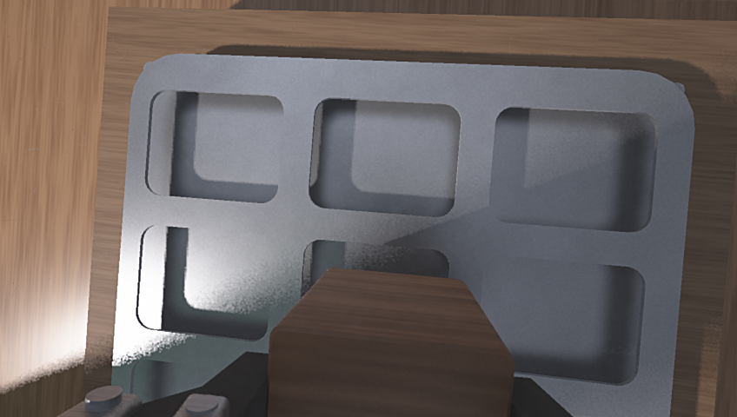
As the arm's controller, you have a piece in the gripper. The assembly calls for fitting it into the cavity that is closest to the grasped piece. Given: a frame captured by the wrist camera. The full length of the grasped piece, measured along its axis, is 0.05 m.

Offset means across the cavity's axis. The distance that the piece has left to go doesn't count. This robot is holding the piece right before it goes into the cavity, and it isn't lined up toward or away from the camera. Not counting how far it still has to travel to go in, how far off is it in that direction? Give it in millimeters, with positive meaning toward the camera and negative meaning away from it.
-2.2 mm
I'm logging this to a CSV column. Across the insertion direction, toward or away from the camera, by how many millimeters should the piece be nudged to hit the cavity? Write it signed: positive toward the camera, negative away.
2.2
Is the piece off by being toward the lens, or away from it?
Away from the lens, 2.2 mm.
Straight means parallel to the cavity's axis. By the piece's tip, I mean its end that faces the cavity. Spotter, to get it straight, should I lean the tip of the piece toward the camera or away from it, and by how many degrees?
Away from the camera, 3°
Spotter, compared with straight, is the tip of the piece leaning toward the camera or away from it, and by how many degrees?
Toward the camera, 3°
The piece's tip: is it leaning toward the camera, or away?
toward
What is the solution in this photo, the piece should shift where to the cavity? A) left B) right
A
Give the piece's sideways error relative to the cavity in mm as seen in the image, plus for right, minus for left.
+8.0 mm
